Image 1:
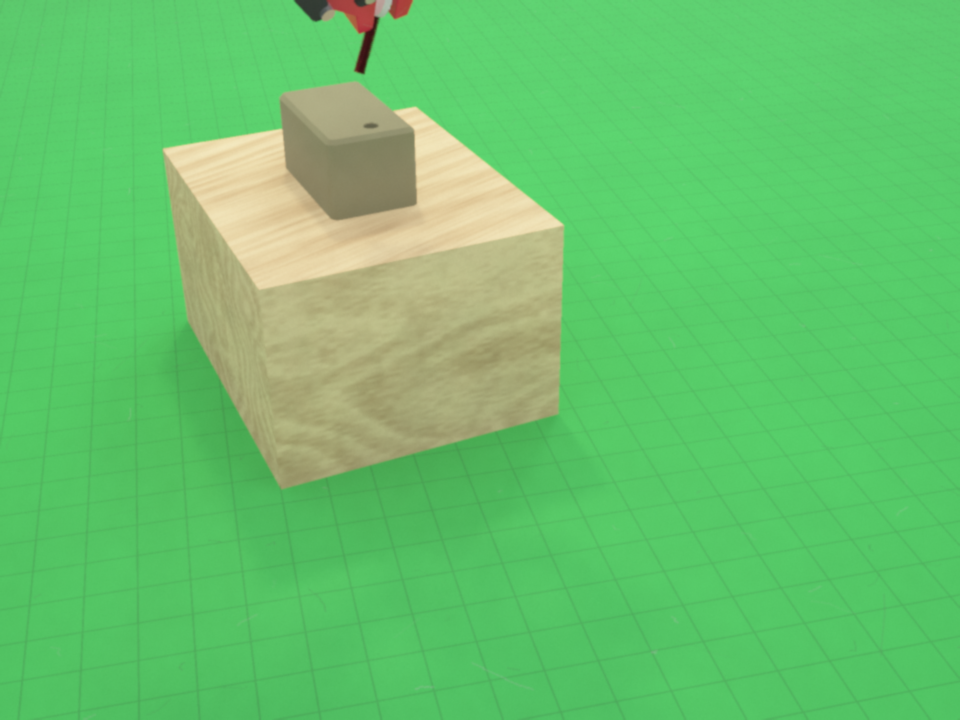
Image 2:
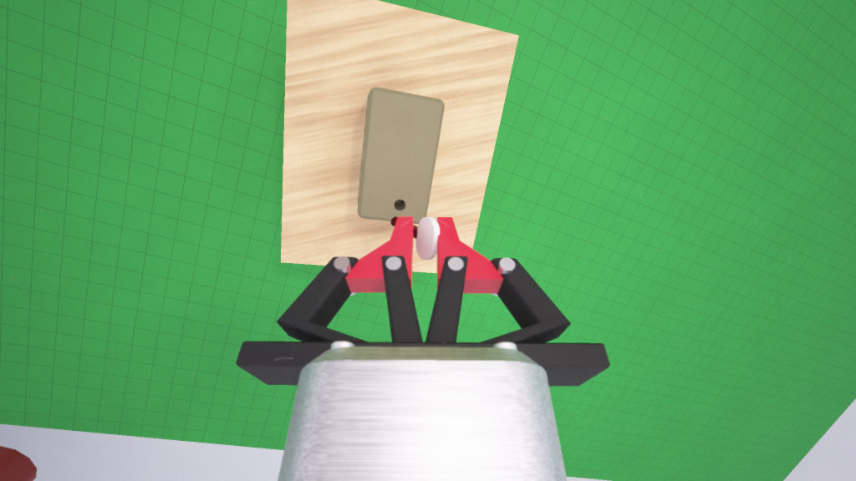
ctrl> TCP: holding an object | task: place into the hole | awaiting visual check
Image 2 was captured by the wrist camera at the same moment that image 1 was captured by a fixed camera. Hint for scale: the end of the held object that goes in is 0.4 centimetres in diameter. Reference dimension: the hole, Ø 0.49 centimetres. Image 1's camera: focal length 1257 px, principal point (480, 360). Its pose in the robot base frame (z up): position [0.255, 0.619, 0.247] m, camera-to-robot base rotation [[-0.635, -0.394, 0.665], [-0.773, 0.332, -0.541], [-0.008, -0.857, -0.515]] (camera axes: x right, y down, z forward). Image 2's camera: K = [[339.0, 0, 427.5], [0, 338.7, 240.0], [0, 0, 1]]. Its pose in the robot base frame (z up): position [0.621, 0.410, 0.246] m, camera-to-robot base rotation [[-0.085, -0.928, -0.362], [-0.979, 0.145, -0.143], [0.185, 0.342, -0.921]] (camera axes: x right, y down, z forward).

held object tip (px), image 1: (359, 72)
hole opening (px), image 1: (370, 125)
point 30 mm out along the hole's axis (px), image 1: (365, 35)
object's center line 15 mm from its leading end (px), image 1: (372, 26)
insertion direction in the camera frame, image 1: [0.01, 0.86, 0.51]
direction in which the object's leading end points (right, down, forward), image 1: [-0.30, 0.91, 0.30]
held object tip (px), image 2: (395, 221)
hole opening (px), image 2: (399, 205)
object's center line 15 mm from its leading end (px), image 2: (414, 231)
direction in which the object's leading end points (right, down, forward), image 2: [-0.54, -0.29, 0.79]
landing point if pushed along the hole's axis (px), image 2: (390, 208)
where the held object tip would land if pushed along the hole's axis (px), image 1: (362, 129)
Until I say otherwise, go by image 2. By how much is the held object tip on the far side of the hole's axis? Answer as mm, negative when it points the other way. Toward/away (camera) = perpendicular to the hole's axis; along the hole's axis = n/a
0.1
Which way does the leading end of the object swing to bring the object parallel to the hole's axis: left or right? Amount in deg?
right, 21°
